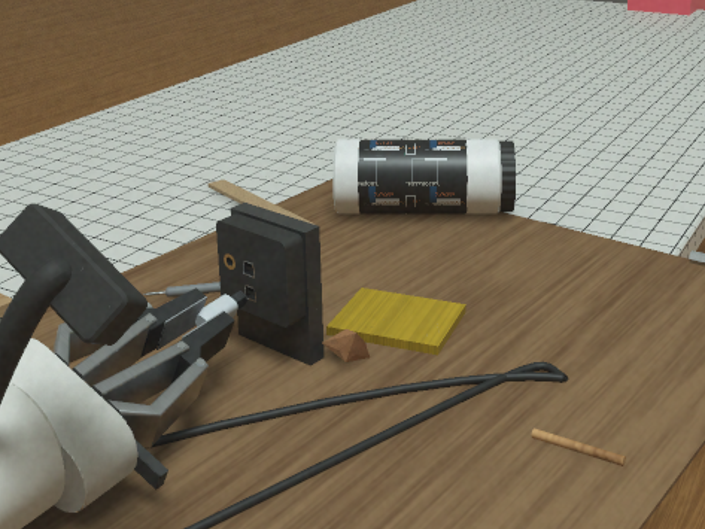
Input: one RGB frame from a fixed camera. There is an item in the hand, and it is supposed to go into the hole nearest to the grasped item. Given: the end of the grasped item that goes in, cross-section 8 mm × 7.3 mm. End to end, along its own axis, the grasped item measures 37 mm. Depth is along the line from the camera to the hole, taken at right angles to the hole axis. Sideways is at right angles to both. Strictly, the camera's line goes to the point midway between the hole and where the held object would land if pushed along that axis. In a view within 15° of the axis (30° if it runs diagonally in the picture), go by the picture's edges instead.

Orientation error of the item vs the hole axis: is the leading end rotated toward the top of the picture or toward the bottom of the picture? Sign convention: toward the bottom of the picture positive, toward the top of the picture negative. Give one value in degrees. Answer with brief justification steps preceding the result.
Leading end at [242, 296]
30 mm back along its center line: [209, 318]
If it were straight, that would be at [205, 315]
The difference has a component of 4.2 px toward the bottom of the picture
At about 1.68 px/mm, that's 4.2 / 1.68 = 2.5 mm
Its tail end leans asin(2.5 / 30) = 5° that way, so its leading end points toward the top of the picture
=> -5

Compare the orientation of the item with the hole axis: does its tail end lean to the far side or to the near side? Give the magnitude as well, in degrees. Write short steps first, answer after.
Leading end at [242, 296]
30 mm back along its center line: [209, 318]
If it were straight, that would be at [205, 315]
The difference has a component of 2.2 px to the near side
At about 0.97 px/mm, that's 2.2 / 0.97 = 2.3 mm
Its tail end leans asin(2.3 / 30) = 4° that way, so its leading end points to the far side
=> 4° to the near side
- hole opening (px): [250, 293]
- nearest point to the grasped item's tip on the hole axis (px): [242, 297]
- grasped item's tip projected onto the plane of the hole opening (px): [250, 293]
